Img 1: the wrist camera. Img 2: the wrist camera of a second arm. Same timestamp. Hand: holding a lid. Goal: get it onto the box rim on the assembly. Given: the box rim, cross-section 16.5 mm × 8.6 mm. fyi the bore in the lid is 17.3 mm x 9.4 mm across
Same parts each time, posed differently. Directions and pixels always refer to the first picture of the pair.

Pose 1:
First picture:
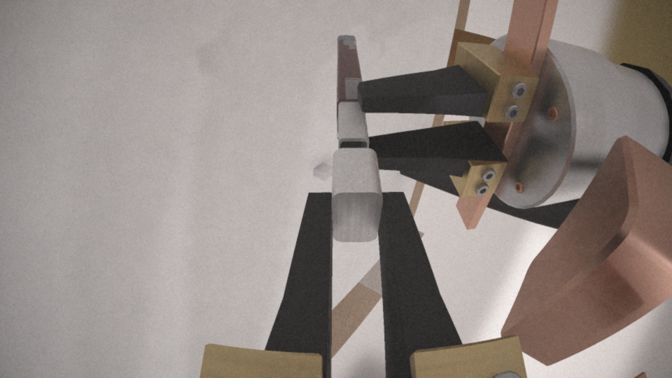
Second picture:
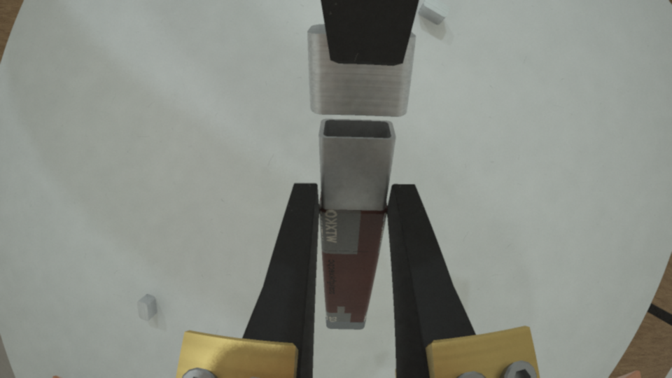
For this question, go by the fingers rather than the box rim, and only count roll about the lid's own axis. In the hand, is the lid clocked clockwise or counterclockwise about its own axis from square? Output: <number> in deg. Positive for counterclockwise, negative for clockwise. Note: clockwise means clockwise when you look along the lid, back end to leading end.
0

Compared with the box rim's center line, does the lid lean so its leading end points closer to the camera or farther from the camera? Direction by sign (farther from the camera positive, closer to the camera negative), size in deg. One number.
0

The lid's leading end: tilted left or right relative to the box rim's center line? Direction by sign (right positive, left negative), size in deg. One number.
0

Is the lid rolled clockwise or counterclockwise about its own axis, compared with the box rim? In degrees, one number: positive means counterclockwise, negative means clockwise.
0
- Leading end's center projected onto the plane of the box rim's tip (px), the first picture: (353, 161)

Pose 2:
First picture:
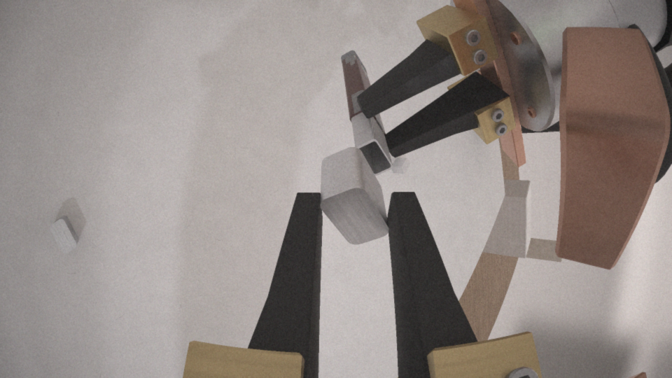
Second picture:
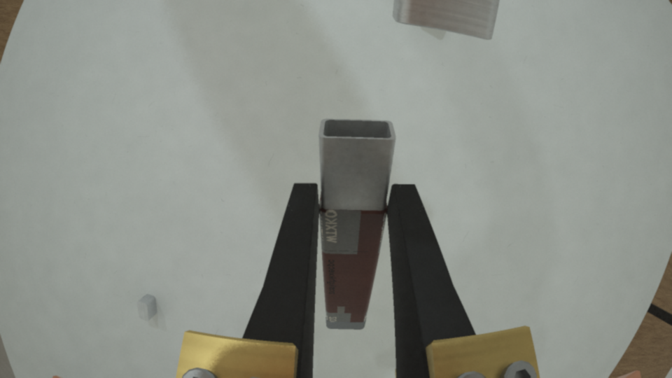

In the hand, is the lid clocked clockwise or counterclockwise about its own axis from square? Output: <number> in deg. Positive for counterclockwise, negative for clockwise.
26

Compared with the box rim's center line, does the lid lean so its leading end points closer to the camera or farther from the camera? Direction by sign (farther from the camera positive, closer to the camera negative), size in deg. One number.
2

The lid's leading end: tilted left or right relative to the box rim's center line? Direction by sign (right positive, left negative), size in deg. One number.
1

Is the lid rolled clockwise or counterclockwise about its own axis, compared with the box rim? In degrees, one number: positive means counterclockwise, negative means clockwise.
-4
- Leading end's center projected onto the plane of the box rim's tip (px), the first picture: (347, 130)
